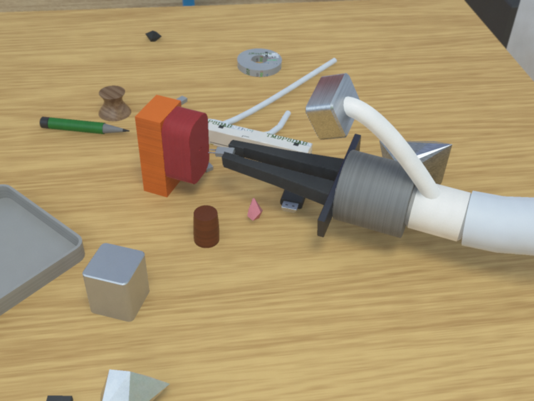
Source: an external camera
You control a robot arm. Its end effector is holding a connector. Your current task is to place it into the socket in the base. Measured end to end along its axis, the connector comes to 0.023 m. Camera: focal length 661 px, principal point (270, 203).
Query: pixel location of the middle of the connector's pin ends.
(209, 151)
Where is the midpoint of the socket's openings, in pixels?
(200, 148)
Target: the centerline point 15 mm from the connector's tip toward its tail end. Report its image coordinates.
(225, 152)
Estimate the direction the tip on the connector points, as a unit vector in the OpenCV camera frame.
[-0.96, -0.09, 0.26]
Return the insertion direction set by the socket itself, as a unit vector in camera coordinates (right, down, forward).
[-0.93, -0.26, 0.25]
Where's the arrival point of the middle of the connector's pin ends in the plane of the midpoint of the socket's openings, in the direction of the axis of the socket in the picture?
(200, 148)
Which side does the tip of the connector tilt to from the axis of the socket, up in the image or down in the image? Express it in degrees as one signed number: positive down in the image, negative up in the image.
10
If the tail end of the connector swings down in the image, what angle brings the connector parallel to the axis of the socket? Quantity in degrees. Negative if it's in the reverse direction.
10
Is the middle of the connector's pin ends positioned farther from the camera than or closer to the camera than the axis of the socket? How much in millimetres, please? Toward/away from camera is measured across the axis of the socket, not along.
Hard to tell from this view: probably between 3.0 mm closer and 7.0 mm farther. A closer look or another angle would help.
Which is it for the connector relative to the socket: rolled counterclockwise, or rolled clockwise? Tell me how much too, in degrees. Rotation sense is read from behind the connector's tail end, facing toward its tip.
Hard to tell from this view: somewhere between 42° clockwise and 41° counterclockwise. I'd look again from closer, or from another side.
